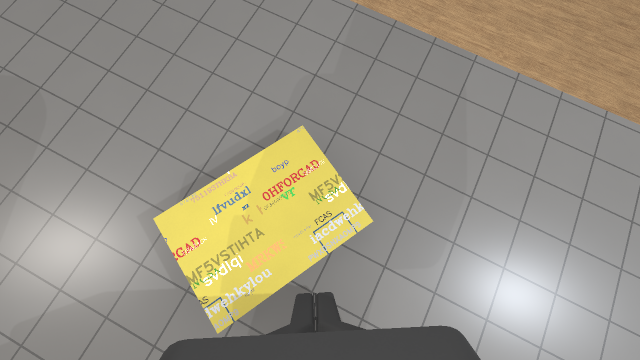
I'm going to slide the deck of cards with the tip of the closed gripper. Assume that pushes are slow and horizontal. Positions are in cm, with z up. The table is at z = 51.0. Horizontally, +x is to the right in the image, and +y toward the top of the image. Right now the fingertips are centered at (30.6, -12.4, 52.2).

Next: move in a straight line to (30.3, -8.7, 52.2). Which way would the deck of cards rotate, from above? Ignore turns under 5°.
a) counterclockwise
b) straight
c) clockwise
a

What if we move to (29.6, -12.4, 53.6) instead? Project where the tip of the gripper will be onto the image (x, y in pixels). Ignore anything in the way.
(293, 314)

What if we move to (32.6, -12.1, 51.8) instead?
(352, 300)
